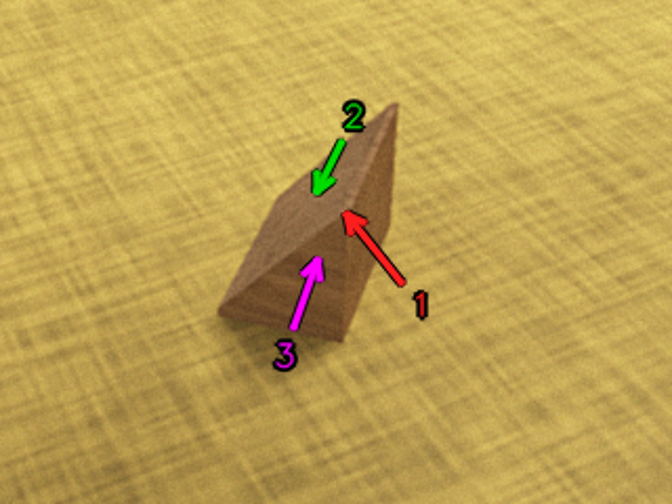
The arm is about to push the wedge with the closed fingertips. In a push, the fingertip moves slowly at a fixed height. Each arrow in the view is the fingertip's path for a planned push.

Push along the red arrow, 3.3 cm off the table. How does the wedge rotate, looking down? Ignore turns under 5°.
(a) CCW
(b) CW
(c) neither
b
